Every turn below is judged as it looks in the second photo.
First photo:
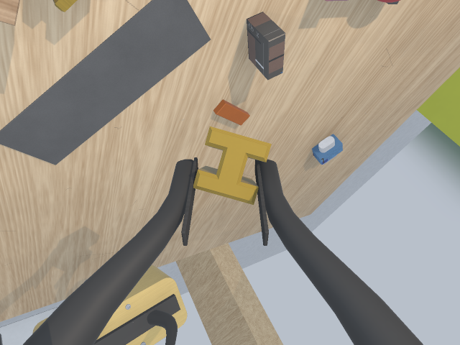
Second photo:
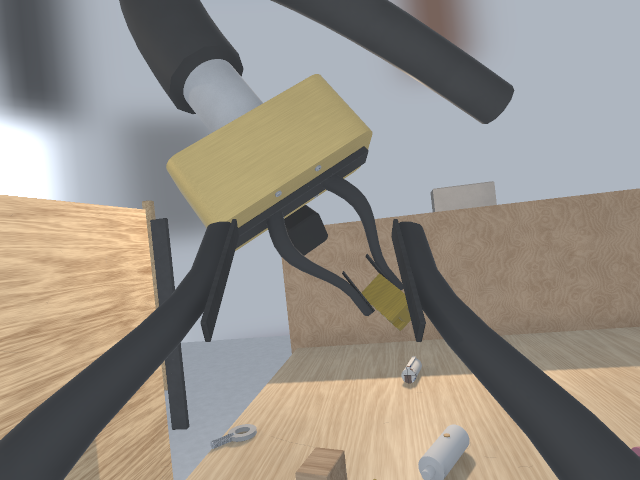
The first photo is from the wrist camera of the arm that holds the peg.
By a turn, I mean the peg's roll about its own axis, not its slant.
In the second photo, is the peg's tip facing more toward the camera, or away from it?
Toward
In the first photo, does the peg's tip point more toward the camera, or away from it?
Away
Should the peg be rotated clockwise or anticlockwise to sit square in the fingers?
Clockwise
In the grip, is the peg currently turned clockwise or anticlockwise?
Anticlockwise
